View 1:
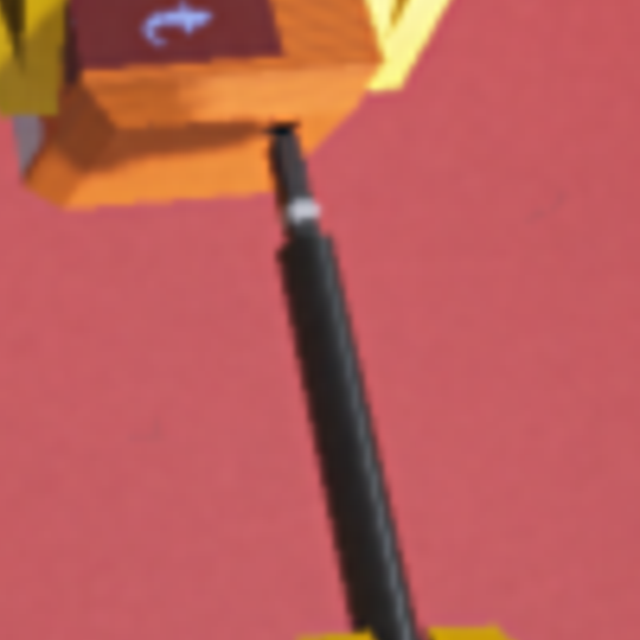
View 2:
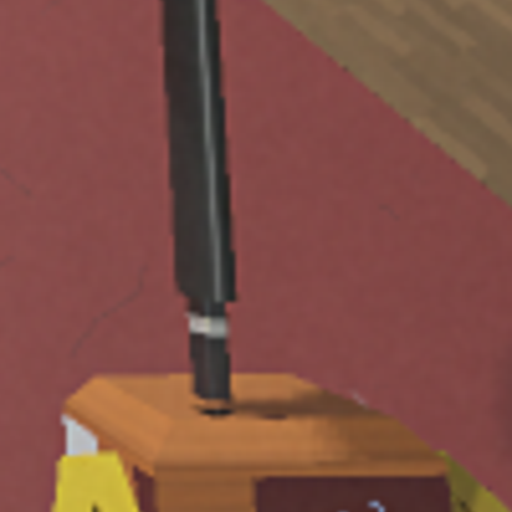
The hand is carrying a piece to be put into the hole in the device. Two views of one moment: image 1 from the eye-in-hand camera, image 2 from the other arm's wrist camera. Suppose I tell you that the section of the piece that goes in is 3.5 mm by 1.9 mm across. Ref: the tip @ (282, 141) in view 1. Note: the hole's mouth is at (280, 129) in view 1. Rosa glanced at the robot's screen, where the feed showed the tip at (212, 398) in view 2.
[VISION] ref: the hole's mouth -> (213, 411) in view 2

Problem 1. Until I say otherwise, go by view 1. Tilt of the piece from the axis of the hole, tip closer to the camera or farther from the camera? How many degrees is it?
farther, 1 degree
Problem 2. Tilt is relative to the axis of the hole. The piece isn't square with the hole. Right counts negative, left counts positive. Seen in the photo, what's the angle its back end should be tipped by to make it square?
-2°
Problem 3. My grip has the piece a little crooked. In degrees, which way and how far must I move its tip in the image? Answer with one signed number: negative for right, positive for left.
2°
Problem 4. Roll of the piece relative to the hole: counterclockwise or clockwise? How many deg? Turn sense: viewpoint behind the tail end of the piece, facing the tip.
Unclear from this view: somewhere between 25 degrees clockwise and 15 degrees counterclockwise. I'd look again from closer, or from another side.
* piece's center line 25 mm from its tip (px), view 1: (366, 542)
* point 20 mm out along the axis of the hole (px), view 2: (187, 130)
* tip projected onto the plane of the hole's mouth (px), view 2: (213, 410)
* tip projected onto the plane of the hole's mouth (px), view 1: (279, 130)
